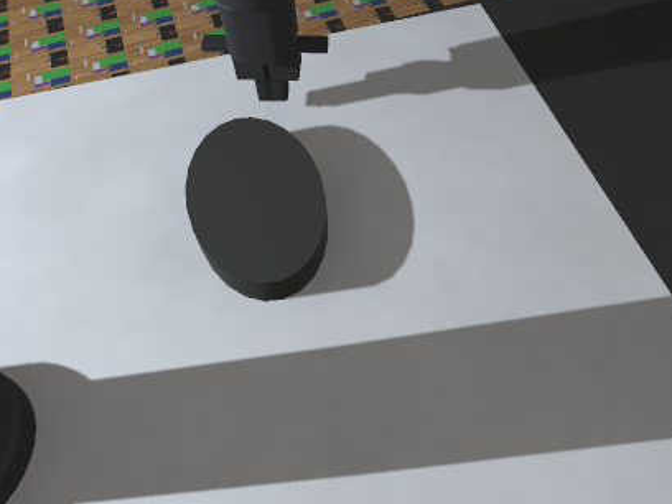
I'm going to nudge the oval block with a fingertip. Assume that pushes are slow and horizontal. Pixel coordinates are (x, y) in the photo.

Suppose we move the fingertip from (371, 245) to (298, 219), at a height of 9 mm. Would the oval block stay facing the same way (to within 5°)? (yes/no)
yes
